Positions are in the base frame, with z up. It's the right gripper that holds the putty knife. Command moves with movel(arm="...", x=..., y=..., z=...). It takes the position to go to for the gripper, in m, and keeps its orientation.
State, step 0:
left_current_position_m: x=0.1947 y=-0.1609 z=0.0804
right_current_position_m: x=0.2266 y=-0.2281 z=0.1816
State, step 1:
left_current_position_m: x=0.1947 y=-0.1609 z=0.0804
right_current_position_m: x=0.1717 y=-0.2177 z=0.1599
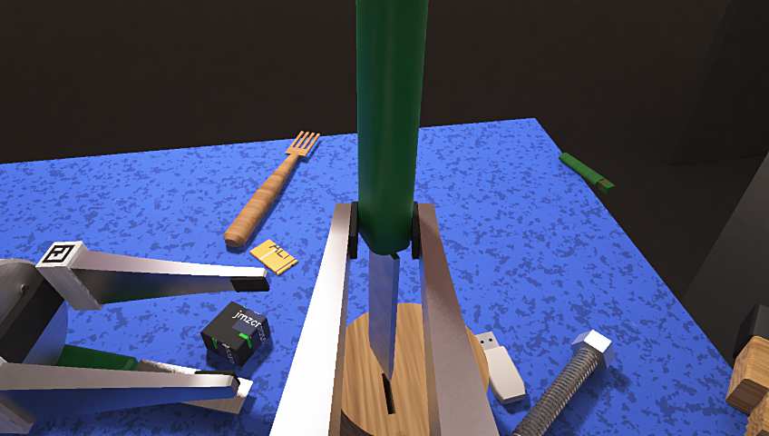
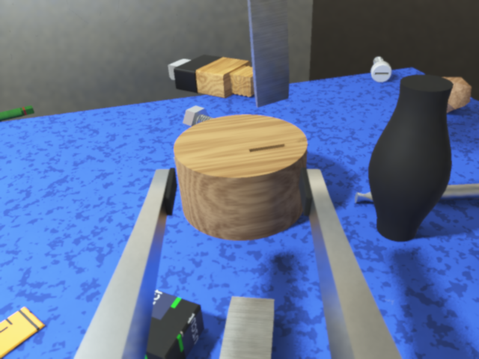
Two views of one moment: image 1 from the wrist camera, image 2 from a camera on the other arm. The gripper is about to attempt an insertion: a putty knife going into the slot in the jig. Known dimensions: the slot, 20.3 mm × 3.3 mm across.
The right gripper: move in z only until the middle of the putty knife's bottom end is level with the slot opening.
movel(arm="right", x=0.1717, y=-0.2177, z=0.1326)
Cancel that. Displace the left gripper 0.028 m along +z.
movel(arm="left", x=0.1947, y=-0.1609, z=0.1084)
